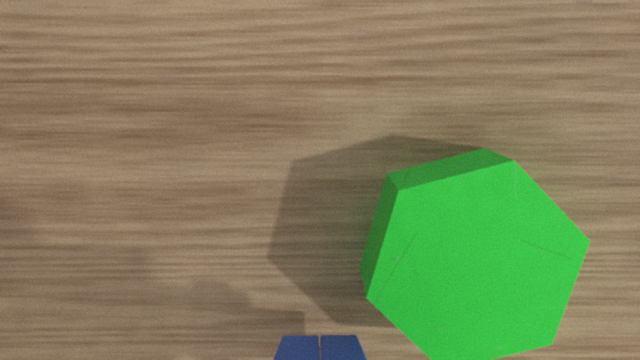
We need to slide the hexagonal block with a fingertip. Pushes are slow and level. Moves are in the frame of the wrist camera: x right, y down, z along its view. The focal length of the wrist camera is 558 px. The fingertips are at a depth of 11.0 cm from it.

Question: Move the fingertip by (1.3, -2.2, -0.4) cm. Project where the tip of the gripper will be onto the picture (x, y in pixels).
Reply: (390, 249)

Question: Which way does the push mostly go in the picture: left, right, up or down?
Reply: up

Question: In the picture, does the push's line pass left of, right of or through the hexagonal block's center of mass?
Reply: Left of it

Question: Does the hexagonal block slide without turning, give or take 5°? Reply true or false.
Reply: false
